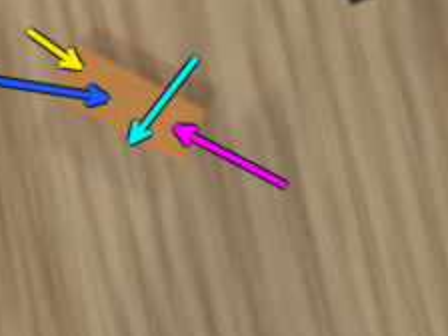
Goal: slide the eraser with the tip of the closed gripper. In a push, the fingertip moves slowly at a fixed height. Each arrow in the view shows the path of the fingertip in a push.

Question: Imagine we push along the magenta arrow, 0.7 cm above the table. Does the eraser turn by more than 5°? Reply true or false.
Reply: false

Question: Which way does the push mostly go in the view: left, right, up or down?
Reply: left

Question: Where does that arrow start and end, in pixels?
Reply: From (284, 184) to (176, 128)
